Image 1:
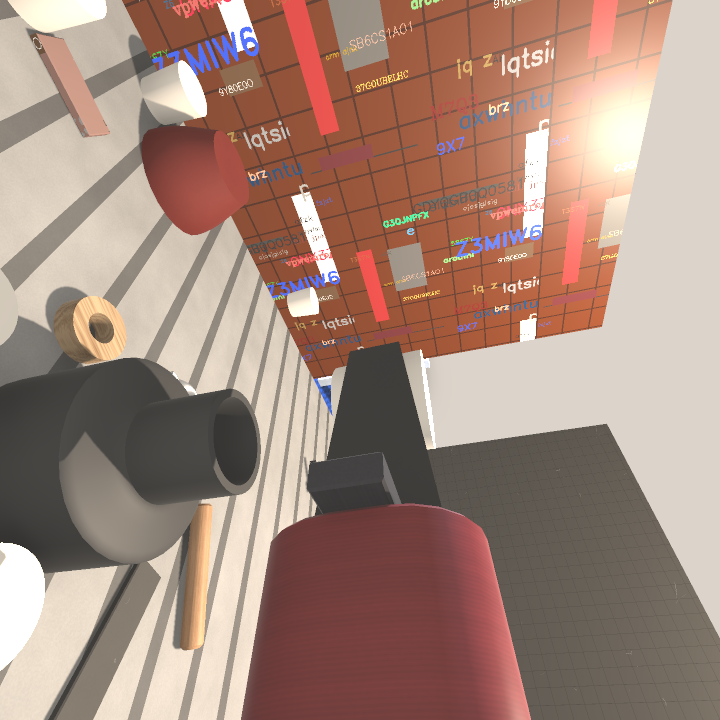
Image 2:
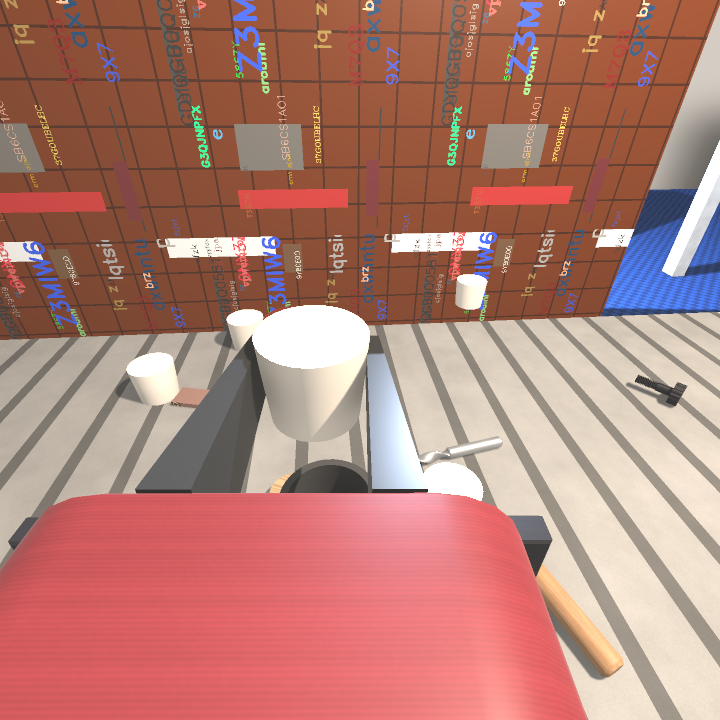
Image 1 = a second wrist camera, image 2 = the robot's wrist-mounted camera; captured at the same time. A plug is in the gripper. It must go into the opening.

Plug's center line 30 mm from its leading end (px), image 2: (312, 336)
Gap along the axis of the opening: 42.9 mm
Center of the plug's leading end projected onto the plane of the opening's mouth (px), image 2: (321, 489)
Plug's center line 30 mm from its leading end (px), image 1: (424, 398)
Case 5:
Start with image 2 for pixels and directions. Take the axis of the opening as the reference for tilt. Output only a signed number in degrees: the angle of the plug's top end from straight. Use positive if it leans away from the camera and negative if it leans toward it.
-2
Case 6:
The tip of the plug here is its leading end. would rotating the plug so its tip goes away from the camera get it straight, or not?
no
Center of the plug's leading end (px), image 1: (343, 409)
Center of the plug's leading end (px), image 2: (316, 409)
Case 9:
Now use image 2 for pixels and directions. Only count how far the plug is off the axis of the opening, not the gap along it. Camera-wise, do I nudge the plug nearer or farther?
nearer
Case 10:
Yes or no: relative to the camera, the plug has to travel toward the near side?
Yes
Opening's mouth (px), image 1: (237, 440)
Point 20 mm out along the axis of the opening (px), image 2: (326, 463)
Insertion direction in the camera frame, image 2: [-0.01, 0.83, 0.56]
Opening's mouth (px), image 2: (328, 497)
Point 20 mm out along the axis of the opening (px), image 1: (286, 432)
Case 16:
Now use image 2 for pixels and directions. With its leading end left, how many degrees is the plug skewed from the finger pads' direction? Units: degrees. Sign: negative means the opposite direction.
+1
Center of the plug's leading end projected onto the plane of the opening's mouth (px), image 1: (236, 426)
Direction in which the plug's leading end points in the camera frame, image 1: [-0.97, 0.14, 0.19]
